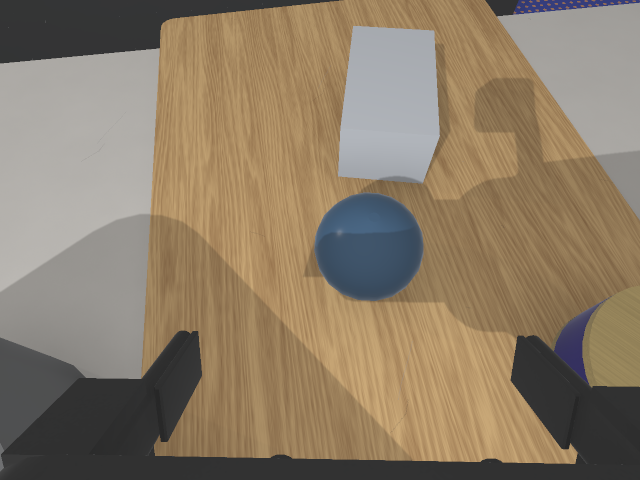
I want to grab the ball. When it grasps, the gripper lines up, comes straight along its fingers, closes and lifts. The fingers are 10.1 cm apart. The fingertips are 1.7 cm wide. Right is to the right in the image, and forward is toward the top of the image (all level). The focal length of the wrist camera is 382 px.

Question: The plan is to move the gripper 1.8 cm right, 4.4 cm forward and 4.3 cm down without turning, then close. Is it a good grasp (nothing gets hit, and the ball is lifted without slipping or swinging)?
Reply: No.

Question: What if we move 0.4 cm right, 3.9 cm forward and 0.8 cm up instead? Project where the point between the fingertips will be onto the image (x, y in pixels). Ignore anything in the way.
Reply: [363, 237]

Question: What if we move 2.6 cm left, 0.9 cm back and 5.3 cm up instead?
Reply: [240, 340]

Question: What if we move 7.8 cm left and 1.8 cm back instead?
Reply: [101, 417]

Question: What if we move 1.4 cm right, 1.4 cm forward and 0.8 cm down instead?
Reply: [390, 320]

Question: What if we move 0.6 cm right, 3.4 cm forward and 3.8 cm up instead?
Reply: [381, 201]

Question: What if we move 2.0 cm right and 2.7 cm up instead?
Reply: [438, 331]

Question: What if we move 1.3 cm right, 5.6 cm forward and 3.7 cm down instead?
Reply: [371, 254]
